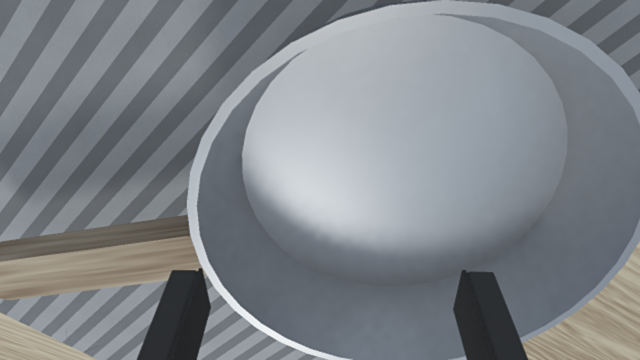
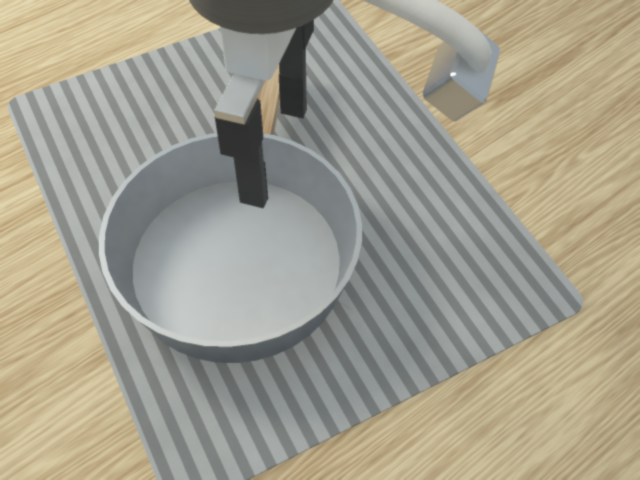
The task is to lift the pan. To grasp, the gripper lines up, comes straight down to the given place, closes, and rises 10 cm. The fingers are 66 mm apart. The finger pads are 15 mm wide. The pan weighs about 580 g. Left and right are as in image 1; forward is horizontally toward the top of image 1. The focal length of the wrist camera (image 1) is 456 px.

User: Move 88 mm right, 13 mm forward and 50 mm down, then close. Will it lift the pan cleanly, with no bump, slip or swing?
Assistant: No.
